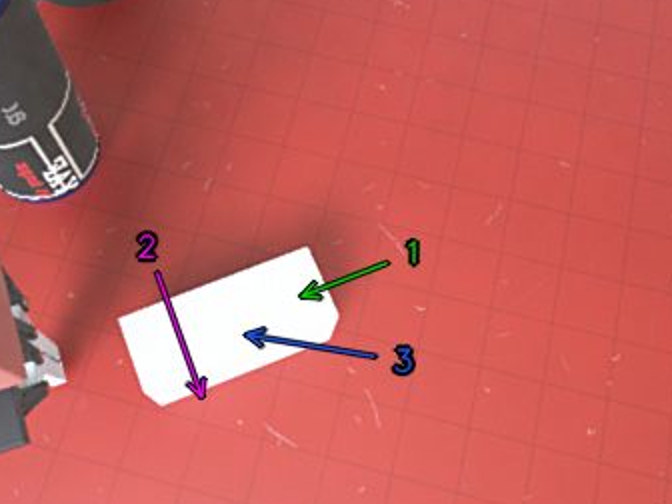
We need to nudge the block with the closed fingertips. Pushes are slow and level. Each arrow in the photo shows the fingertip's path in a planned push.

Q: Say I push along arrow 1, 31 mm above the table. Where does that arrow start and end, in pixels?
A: From (387, 262) to (302, 295)

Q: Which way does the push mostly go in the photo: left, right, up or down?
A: left

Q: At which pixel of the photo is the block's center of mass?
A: (231, 329)

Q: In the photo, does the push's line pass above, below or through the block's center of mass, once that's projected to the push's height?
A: Through it

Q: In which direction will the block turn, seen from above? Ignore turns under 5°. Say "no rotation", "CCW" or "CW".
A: no rotation
